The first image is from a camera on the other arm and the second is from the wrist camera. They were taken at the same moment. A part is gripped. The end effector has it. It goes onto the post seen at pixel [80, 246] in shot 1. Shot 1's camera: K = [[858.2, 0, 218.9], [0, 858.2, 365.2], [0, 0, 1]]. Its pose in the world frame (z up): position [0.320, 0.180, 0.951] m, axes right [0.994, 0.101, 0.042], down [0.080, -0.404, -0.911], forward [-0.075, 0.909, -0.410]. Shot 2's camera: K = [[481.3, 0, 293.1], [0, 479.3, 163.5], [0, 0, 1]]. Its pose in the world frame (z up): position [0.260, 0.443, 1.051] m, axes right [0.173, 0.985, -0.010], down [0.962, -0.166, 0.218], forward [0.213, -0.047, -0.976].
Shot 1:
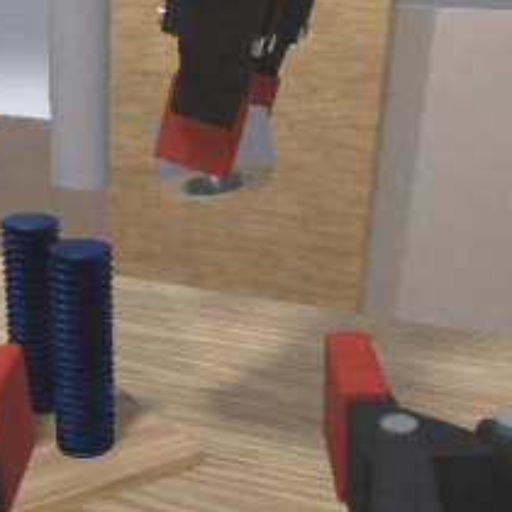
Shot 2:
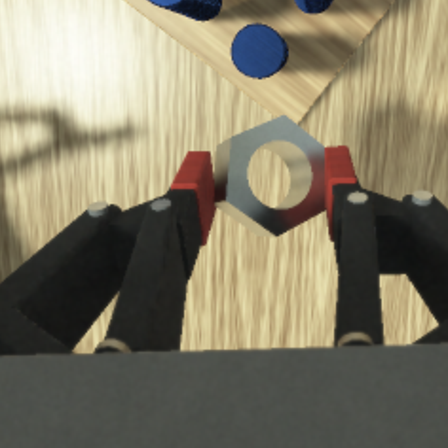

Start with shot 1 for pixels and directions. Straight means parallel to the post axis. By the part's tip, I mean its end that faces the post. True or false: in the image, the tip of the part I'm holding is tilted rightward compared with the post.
True

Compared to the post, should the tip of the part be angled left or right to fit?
Left.

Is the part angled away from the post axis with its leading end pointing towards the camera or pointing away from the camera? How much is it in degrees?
towards, 29.9 degrees

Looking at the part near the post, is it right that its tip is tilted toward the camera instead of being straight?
Yes

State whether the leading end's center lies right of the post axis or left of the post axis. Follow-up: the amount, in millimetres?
right, 39.8 mm

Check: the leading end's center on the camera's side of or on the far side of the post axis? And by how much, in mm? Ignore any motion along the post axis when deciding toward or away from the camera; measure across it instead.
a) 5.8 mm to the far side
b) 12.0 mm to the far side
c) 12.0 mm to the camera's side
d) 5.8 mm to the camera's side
c
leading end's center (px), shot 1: (216, 183)
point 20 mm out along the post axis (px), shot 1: (79, 181)
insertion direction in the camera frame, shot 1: [-0.04, 0.91, 0.41]
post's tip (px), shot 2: (257, 51)
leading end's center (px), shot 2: (261, 179)
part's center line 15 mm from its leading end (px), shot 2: (278, 175)
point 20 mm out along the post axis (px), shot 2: (252, 50)
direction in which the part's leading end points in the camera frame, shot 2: [-0.40, 0.12, 0.91]
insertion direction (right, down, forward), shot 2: [0.01, -0.22, 0.98]
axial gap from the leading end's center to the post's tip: 22.9 mm
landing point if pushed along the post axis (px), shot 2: (265, 164)
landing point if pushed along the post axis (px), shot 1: (213, 260)

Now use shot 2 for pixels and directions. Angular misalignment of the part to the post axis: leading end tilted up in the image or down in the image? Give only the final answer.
down

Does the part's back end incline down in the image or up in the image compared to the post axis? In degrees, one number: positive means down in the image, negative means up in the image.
-18.4

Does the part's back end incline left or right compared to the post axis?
right

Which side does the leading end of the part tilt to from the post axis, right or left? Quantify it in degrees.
left, 24.1 degrees
